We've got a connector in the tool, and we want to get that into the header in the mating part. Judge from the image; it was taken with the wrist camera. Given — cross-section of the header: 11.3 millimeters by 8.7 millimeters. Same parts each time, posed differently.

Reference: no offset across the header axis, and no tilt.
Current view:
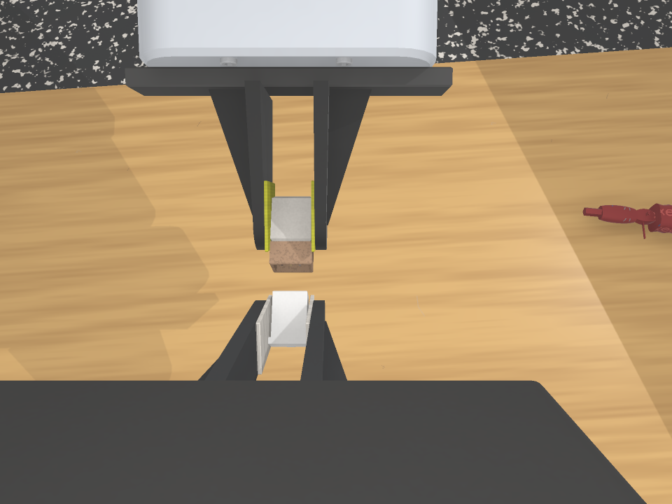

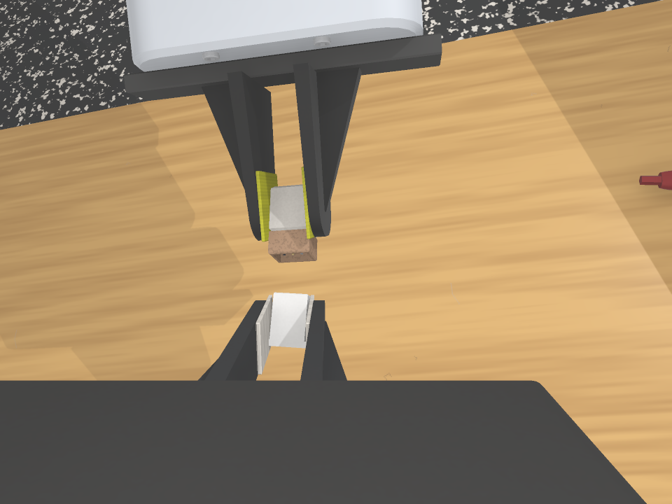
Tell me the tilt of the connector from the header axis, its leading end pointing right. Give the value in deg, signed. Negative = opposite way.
3.2
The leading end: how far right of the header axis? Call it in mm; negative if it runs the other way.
0.4
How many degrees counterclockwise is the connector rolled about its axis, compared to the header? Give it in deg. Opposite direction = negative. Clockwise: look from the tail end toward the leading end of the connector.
-4.7
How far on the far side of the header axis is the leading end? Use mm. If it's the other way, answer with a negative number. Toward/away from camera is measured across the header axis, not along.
1.5
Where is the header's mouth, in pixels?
(293, 257)

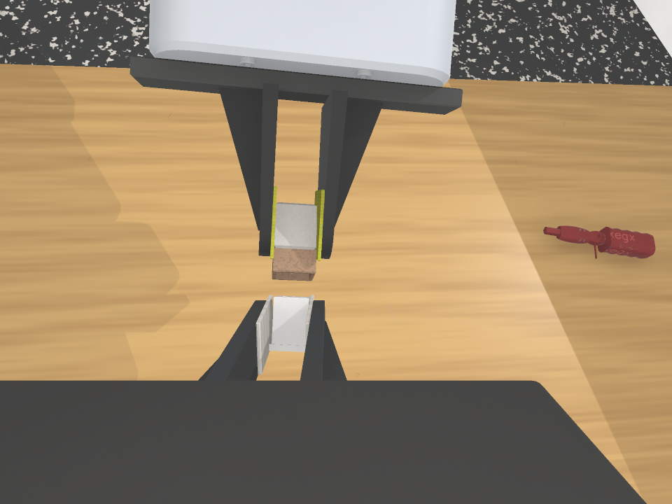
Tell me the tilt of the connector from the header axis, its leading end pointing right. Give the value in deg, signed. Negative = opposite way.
1.1
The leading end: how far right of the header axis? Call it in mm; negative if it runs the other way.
0.0
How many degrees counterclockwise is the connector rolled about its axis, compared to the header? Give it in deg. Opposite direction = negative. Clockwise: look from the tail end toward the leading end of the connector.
9.0
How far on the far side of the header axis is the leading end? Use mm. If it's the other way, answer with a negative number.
0.0
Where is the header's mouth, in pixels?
(293, 276)

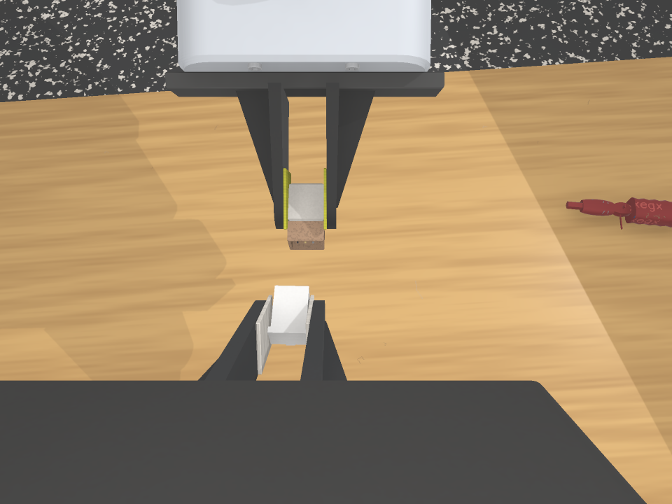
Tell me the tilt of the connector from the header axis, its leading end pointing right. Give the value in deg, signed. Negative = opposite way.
2.3
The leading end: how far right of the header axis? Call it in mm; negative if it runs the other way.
-4.3
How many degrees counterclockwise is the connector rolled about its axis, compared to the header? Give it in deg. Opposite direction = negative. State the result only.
0.0
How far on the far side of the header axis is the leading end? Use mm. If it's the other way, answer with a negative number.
-18.0
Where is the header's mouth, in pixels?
(306, 245)

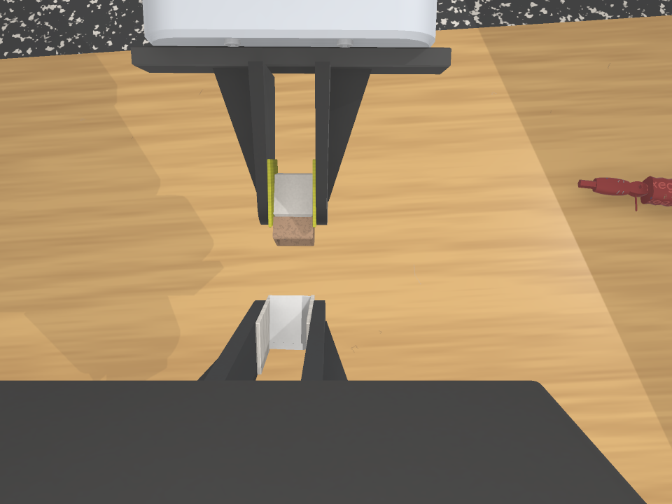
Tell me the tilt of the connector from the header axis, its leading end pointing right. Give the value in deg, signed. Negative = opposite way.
-0.1
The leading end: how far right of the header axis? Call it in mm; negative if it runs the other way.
-0.5
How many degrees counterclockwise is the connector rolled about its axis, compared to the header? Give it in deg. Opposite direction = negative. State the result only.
18.2
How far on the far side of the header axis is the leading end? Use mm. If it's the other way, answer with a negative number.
-8.3
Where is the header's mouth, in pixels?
(294, 242)

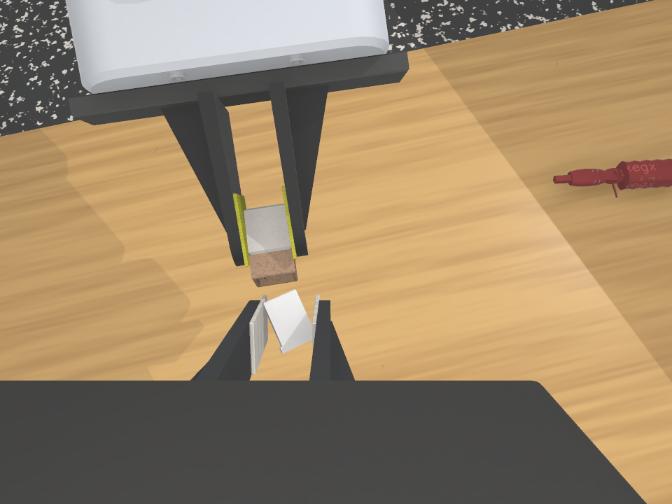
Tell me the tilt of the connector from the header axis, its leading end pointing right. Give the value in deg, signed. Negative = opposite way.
-16.4
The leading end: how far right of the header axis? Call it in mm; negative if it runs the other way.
0.3
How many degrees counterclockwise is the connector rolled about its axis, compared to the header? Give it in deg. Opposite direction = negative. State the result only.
-6.9
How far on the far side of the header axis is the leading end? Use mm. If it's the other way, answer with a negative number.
3.9
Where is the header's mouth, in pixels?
(275, 280)
